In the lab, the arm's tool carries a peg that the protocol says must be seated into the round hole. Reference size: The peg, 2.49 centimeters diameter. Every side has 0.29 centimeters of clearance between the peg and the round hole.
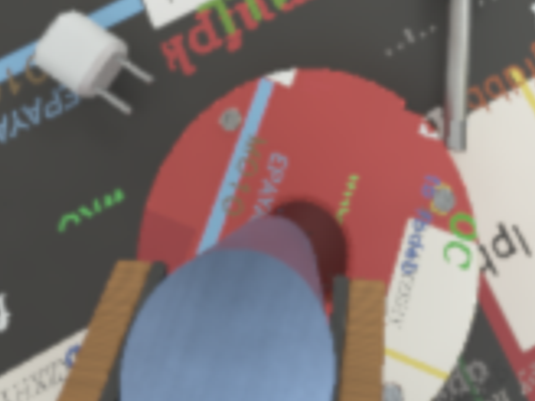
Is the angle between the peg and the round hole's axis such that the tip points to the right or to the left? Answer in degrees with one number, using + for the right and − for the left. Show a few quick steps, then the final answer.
Tip at [267, 269]
50 mm back along its center line: [257, 294]
If it were straight, that would be at [225, 306]
The difference has a component of 31.2 px to the right
At about 5.0 px/mm, that's 31.2 / 5.0 = 6.2 mm
Its back end leans asin(6.2 / 50) = 7° that way, so its tip points to the left
Final answer: -7
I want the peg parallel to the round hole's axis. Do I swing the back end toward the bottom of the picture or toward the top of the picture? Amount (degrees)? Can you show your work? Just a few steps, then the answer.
Tip at [267, 269]
50 mm back along its center line: [257, 294]
If it were straight, that would be at [225, 306]
The difference has a component of 11.2 px toward the top of the picture
At about 5.9 px/mm, that's 11.2 / 5.9 = 1.9 mm
Its back end leans asin(1.9 / 50) = 2° that way, so its tip points toward the bottom of the picture
Final answer: down, 2°
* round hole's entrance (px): [296, 257]
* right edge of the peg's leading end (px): [315, 269]
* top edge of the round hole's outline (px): [298, 201]
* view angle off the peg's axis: 5°
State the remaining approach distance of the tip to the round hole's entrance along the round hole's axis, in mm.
Unclear from nearly end-on: roughly 24 to 50 mm. A look from the side would settle it.
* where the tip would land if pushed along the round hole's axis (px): [286, 253]
